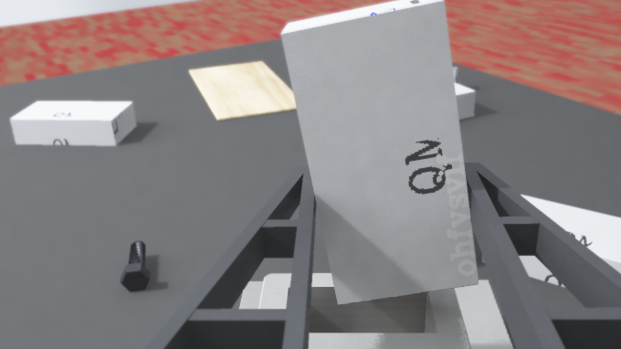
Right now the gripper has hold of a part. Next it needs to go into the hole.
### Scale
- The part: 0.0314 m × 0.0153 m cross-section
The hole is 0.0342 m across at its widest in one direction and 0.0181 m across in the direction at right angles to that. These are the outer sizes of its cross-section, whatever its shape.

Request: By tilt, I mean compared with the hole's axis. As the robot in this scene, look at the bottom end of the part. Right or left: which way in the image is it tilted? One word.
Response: right
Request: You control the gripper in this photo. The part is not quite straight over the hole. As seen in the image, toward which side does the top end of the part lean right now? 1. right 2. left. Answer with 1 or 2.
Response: 2
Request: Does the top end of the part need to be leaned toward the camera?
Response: Yes
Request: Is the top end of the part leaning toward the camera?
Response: No
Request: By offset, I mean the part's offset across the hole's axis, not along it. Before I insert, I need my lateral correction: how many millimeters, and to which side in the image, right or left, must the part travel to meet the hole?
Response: 10.6 mm, left
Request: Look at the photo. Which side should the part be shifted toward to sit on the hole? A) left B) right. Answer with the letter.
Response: A
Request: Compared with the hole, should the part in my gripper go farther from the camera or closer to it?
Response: It should go closer to the camera.
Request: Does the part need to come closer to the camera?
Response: Yes.
